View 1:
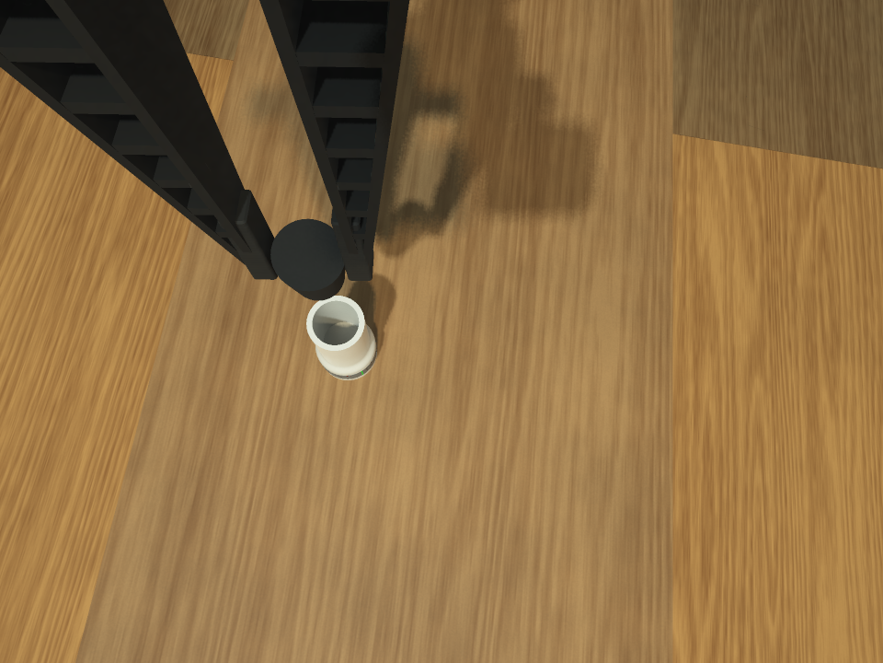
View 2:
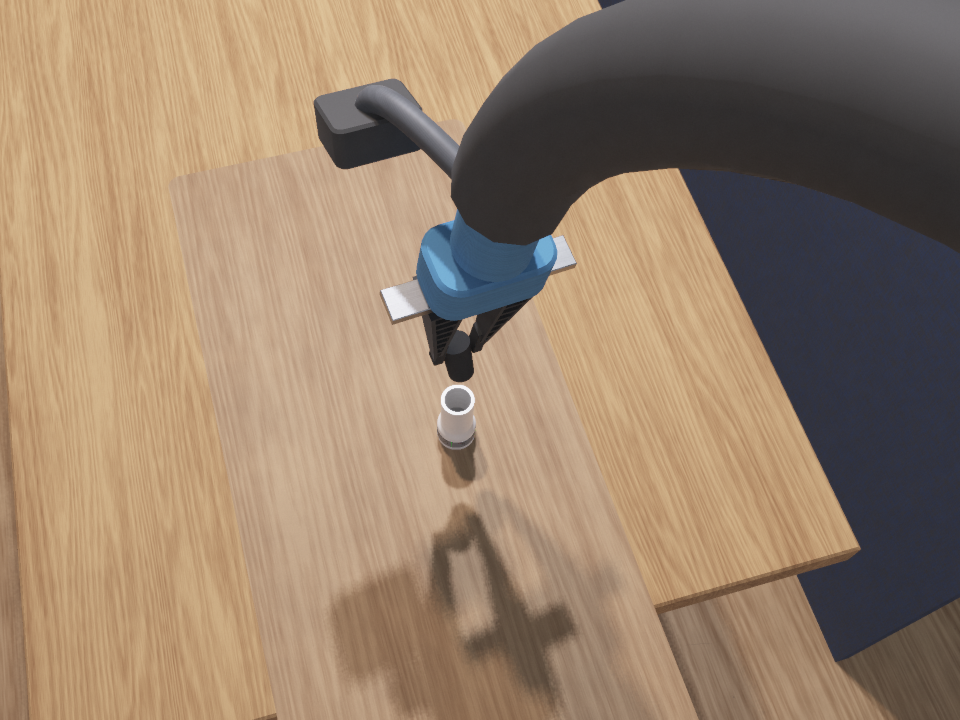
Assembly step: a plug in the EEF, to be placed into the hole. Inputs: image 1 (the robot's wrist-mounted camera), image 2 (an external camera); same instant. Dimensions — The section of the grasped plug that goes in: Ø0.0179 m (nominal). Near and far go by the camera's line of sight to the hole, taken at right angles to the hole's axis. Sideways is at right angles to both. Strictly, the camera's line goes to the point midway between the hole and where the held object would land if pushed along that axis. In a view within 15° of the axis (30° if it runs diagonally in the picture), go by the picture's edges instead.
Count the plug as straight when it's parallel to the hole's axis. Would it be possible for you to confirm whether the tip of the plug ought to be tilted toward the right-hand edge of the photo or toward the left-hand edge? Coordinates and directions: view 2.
It ought to be tilted toward the left-hand edge.

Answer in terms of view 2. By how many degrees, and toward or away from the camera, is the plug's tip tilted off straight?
8 degrees, toward the camera.

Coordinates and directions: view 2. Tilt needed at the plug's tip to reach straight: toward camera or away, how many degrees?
Away, 8°

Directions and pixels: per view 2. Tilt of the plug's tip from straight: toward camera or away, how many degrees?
Toward, 8°

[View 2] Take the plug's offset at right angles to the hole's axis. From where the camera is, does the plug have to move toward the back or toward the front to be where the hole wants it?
back

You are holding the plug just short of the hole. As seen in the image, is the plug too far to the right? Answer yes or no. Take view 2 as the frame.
Yes

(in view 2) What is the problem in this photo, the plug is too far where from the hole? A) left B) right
B

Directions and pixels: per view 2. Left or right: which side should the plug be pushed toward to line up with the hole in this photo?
left
